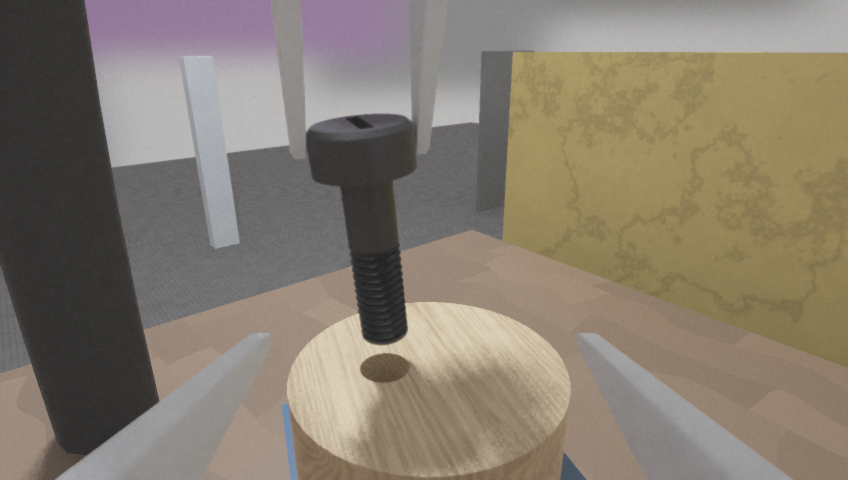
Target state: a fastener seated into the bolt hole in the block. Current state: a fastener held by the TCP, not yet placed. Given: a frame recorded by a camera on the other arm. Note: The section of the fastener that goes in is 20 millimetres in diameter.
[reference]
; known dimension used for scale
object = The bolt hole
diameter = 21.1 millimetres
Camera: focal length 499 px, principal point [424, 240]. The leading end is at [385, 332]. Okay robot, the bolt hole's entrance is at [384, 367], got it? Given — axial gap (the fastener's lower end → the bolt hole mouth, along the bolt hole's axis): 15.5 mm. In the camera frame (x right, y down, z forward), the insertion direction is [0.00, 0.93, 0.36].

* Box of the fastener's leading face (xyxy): [363, 320, 406, 345]
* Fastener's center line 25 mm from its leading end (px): [378, 279]
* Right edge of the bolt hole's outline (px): [409, 365]
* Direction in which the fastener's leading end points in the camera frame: [0.07, 0.91, 0.40]
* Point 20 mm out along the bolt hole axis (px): [383, 326]
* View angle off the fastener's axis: 57°
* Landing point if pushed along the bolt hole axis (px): [386, 363]
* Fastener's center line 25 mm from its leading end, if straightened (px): [383, 278]
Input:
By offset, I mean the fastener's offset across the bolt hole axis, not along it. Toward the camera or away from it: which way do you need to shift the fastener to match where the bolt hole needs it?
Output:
Toward
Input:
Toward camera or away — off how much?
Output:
2.3 mm away from the camera.
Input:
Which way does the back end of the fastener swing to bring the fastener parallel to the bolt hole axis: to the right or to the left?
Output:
Right
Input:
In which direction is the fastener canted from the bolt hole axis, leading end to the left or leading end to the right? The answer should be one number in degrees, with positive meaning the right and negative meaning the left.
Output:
4
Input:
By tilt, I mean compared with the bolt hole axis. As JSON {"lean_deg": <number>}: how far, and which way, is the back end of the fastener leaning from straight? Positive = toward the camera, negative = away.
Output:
{"lean_deg": 2}
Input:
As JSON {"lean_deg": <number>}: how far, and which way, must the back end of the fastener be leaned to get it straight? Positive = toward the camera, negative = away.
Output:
{"lean_deg": -2}
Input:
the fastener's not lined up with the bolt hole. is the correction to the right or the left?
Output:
to the left
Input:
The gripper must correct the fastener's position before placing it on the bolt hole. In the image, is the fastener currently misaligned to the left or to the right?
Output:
To the right
